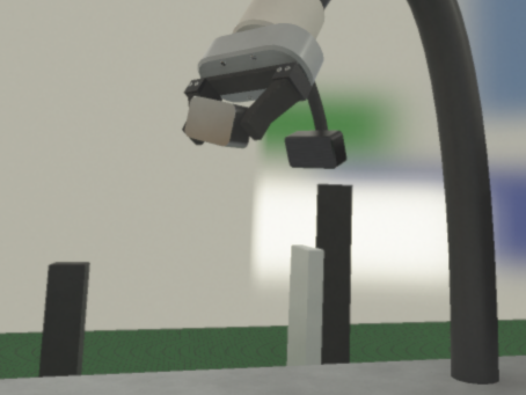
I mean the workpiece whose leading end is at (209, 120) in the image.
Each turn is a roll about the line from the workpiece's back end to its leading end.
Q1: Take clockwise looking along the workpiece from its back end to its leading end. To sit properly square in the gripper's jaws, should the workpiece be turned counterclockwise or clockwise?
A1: clockwise

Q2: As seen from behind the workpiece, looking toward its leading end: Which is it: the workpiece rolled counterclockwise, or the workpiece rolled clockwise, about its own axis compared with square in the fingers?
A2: counterclockwise

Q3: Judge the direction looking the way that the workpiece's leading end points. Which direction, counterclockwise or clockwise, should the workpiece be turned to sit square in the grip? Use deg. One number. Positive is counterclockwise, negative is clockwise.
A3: -15
